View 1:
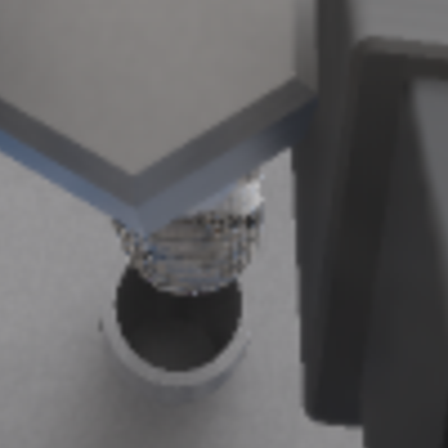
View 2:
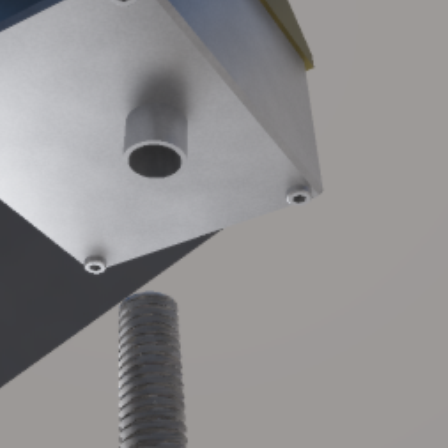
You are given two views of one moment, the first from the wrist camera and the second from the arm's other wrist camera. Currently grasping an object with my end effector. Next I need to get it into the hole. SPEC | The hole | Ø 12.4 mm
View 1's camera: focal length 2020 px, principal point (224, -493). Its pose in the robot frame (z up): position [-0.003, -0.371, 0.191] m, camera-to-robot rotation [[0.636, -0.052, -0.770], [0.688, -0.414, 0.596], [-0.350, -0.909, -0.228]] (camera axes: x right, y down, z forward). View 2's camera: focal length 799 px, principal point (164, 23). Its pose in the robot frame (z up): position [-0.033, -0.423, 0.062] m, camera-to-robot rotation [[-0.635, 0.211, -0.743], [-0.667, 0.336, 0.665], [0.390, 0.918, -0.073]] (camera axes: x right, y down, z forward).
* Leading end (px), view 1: (191, 221)
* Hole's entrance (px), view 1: (178, 303)
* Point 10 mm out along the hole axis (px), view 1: (181, 283)
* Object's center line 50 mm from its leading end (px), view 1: (157, 80)
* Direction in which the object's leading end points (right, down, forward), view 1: [0.03, 0.48, 0.88]
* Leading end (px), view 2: (148, 307)
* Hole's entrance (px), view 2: (154, 161)
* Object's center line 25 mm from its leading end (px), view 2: (152, 438)
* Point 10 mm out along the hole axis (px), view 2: (153, 197)
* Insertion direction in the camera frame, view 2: [0.03, -0.66, 0.75]
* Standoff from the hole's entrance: 36 mm
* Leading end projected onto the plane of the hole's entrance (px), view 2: (155, 161)
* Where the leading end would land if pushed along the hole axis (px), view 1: (178, 304)
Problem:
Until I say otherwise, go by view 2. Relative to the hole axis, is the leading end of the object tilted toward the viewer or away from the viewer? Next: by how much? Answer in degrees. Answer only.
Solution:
Away, 3°
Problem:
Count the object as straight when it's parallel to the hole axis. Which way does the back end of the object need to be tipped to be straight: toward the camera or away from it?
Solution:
The back end needs to be tipped away from the camera.
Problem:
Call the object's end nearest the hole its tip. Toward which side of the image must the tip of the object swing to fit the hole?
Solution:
Right
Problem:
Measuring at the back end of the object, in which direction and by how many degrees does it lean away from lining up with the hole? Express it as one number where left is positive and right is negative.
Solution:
-4°
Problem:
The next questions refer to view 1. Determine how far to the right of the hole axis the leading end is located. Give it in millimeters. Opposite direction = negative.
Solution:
0
